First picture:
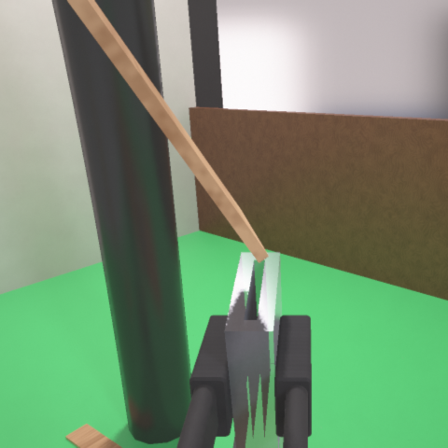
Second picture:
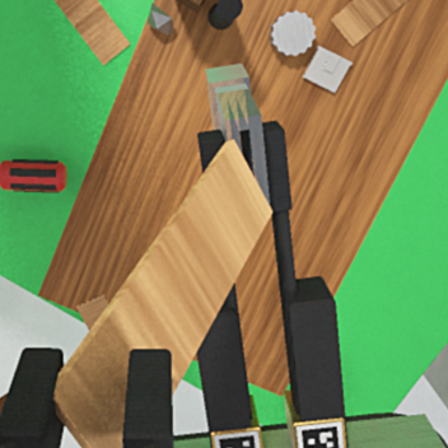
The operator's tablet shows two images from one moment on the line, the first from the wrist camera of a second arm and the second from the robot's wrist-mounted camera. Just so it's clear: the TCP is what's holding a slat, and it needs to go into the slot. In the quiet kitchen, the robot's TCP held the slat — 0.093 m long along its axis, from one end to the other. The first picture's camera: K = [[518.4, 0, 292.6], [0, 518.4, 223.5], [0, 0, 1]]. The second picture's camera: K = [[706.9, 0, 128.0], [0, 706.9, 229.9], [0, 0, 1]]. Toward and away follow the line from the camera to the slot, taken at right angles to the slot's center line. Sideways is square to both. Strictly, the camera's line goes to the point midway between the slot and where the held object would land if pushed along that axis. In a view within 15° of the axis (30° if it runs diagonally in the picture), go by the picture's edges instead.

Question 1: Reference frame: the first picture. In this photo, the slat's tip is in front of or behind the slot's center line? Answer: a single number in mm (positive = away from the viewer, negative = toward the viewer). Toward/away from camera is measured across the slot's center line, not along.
2.8

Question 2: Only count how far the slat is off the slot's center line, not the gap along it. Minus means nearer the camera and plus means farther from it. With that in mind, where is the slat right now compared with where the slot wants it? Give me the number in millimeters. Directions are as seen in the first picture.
+2.8 mm

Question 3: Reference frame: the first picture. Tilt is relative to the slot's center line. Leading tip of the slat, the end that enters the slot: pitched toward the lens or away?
Away

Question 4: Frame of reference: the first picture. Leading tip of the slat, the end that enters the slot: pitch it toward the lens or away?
Toward the lens

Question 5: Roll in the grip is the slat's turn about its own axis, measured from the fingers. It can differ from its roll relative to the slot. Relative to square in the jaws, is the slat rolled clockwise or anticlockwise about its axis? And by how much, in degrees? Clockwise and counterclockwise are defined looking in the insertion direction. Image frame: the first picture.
32 degrees anticlockwise

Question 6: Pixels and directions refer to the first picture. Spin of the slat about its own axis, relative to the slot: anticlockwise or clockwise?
Anticlockwise

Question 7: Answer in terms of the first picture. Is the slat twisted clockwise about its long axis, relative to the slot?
No

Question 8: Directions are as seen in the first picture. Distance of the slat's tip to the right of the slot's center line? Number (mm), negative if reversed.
-0.6

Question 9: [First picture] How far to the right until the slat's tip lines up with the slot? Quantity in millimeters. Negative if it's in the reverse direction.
0.6

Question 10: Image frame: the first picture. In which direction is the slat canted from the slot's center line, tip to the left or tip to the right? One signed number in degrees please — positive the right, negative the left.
27

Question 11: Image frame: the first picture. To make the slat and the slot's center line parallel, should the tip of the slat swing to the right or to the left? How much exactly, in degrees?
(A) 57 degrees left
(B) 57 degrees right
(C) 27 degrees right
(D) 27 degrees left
D

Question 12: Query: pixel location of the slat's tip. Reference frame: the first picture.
(249, 234)

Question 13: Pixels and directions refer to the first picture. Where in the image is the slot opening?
(255, 287)

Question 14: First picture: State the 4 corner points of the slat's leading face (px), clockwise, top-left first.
(233, 216), (241, 210), (269, 256), (259, 263)

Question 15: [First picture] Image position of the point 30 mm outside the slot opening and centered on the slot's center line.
(248, 167)

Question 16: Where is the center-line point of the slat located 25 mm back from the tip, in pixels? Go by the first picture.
(187, 147)

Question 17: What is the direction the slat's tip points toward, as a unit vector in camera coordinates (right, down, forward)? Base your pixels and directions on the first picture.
[0.46, 0.71, 0.53]

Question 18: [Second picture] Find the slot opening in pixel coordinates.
(248, 170)

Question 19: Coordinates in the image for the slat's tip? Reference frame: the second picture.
(249, 177)

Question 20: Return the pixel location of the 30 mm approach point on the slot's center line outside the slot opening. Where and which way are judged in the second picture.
(263, 211)

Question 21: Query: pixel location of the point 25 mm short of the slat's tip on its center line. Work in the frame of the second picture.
(217, 229)

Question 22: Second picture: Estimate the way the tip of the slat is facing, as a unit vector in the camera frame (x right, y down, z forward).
[0.44, -0.56, 0.70]

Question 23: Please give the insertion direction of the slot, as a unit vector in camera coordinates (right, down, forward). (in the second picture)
[0.04, -0.42, 0.91]

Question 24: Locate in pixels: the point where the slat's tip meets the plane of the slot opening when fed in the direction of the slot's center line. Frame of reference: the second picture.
(244, 161)

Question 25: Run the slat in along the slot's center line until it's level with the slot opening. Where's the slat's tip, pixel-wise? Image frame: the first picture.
(252, 280)
